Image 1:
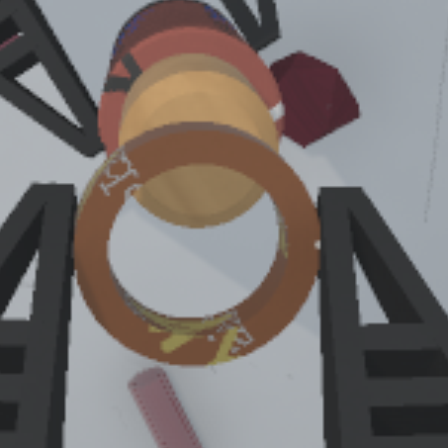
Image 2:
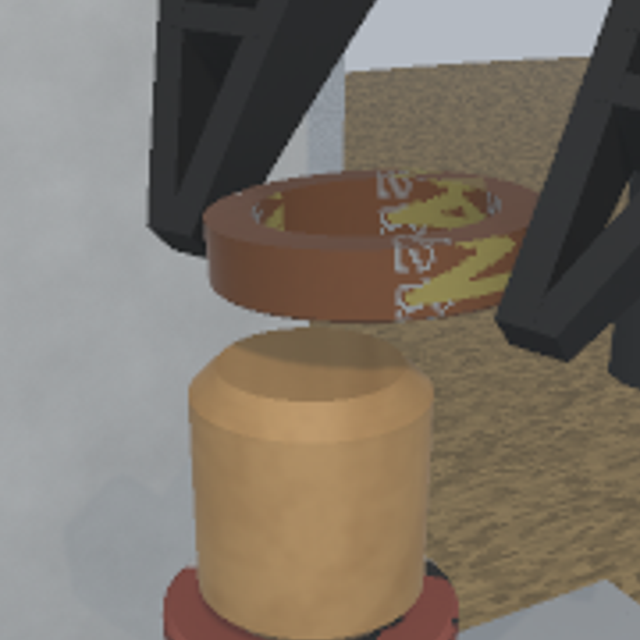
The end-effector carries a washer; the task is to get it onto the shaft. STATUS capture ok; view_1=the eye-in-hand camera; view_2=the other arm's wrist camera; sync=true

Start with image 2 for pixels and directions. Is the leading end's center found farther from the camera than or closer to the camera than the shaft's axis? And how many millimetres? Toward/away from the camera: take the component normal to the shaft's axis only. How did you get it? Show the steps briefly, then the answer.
Image 2: leading end at (378, 270), shaft at (310, 362)
Image 1: leading end at (193, 237), shaft at (199, 154)
Let g be the gap along the axis, d the offset away from image 2's camera, and s the offset to the right in image 2
s ≈ 4.7 mm
In image 2 it looks 6.8 mm out along the axis: 0.92 g + 0.39 d - 0.01 s = 6.8
In image 1 it looks 8.2 mm out along the axis: 0.22 g + 0.93 d + 0.3 s = 8.2
Solving: g = 4.8 mm, d = 6.2 mm
Answer: 6.2 mm farther
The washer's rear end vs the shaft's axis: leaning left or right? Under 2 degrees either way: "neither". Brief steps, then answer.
Leading end at (378, 270)
10 mm back along its center line: (373, 136)
If it were straight, that would be at (381, 137)
The difference has a component of 8.3 px left
At about 14.34 px/mm, that's 8.3 / 14.34 = 0.6 mm
Its rear end leans asin(0.6 / 10) = 3° that way, so its leading end points right
Answer: Left
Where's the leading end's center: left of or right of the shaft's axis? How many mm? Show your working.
Leading end at (378, 270), shaft at (310, 362)
Gap along the axis ≈ 4.8 mm
Pushed straight on, it lands at (377, 330)
Its miss has a component of 65.7 px right
Scale that way ≈ 13.88 px/mm
Offset = 65.7 / 13.88 = 4.7 mm
Answer: 4.7 mm right
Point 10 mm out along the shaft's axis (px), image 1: (204, 177)
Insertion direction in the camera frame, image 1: [-0.07, -0.11, 0.99]
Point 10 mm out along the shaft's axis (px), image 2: (310, 225)
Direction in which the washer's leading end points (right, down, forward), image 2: [0.06, 0.84, 0.55]
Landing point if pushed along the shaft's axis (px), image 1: (191, 224)
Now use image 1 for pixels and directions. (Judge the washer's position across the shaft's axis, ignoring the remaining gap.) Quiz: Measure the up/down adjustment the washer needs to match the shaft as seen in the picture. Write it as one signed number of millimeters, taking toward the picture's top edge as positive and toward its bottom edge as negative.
+7.7 mm
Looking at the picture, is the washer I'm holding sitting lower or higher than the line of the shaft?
lower
